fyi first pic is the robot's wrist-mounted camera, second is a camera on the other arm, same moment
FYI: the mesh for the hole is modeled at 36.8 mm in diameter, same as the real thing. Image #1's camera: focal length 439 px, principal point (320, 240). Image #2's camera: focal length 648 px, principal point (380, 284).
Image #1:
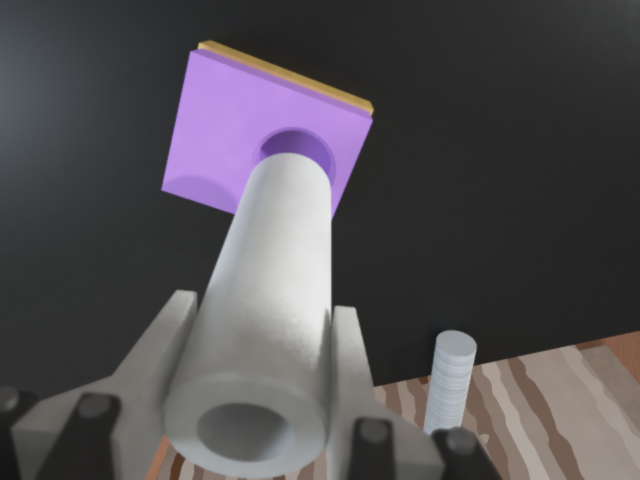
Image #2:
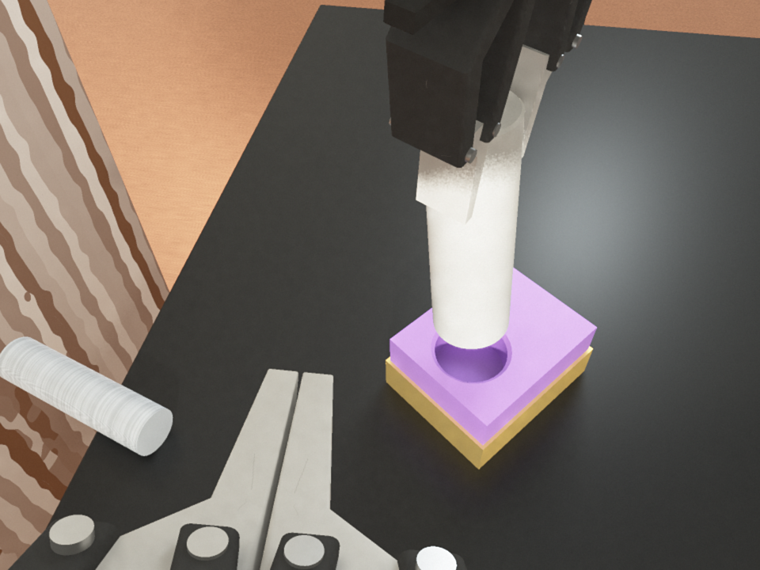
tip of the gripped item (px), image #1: (289, 192)
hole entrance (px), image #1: (293, 169)
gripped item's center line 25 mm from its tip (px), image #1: (283, 221)
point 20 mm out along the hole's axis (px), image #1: (290, 184)
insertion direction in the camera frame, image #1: [0.01, -0.46, 0.89]
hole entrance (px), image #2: (471, 348)
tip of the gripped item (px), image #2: (470, 318)
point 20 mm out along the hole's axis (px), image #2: (474, 325)
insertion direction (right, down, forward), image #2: [0.02, 0.65, 0.76]
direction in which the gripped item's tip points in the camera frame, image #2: [0.10, 0.68, 0.73]
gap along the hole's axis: 2.31 cm
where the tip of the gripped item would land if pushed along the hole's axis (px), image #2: (466, 346)
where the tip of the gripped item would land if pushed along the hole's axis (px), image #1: (292, 175)
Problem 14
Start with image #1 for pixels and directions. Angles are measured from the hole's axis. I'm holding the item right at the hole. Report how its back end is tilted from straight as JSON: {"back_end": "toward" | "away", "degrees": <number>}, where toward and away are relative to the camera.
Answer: {"back_end": "away", "degrees": 5}
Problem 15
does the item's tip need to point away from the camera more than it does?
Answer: yes
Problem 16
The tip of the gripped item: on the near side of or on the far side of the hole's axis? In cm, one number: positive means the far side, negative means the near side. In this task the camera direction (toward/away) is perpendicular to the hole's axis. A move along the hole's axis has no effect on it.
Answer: 0.27
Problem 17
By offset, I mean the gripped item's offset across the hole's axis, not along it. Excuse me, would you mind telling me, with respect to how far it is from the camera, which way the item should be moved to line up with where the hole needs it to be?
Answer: Nearer the camera
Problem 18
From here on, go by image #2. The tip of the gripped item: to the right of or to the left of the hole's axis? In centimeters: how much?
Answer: 0.24 cm left
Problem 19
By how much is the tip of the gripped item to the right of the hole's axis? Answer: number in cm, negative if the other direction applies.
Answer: -0.24
